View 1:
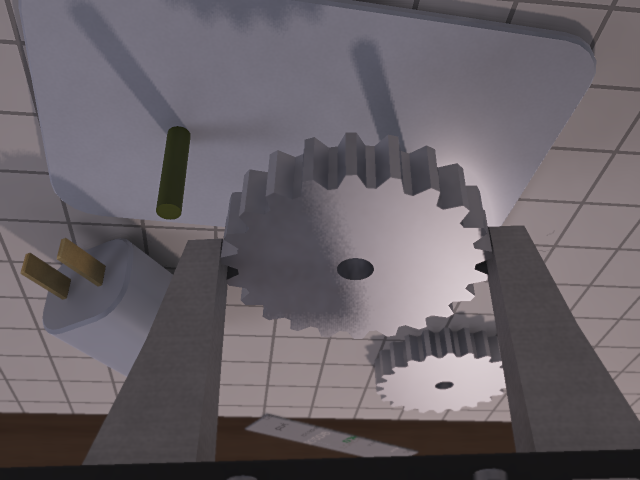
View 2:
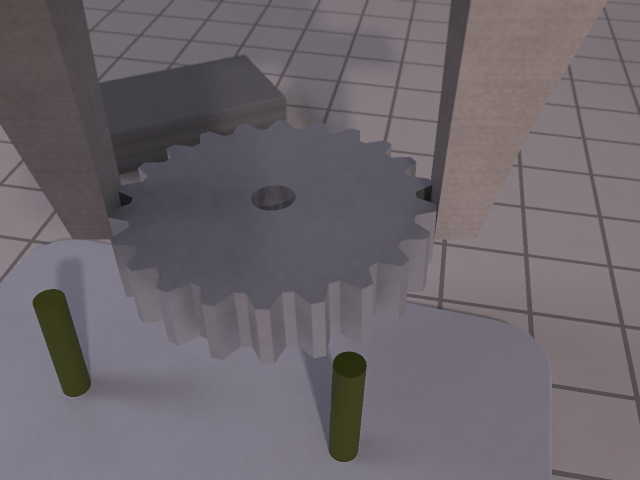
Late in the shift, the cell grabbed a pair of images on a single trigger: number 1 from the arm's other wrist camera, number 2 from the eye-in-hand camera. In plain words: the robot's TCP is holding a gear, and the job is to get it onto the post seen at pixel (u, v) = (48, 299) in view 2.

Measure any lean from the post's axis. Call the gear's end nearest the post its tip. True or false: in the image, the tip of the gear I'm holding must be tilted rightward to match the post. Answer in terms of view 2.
False
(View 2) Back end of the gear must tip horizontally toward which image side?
Right
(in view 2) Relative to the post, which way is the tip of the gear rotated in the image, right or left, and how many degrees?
Right, 2 degrees
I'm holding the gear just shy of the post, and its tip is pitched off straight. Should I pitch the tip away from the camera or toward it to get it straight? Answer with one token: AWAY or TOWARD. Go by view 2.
AWAY
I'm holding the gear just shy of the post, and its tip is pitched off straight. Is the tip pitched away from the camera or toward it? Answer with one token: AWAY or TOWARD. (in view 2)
TOWARD
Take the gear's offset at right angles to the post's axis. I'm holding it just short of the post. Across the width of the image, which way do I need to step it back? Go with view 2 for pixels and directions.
To the left.
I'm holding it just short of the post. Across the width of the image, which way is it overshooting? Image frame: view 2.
To the right.
